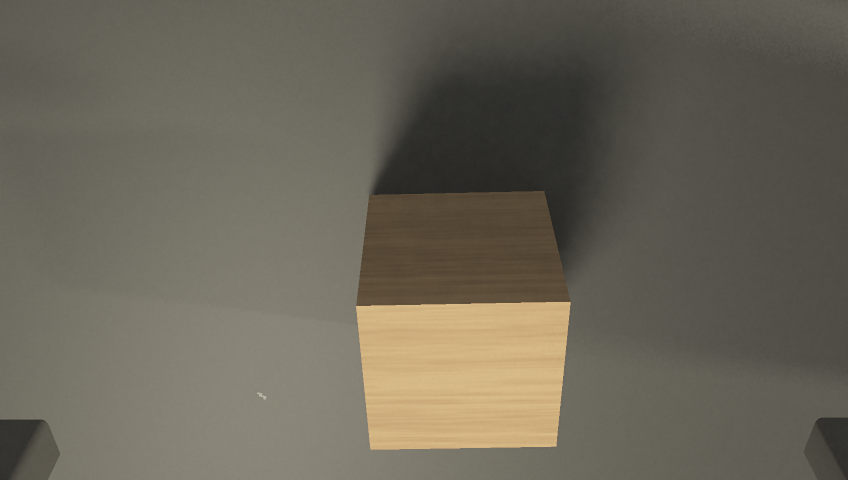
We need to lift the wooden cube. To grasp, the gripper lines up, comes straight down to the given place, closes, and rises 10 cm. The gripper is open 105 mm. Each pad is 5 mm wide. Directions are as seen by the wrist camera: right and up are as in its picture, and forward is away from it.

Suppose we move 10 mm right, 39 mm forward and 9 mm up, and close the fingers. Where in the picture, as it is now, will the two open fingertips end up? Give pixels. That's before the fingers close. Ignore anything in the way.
[204, 336] and [760, 334]

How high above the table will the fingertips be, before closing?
24 mm

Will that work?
Yes
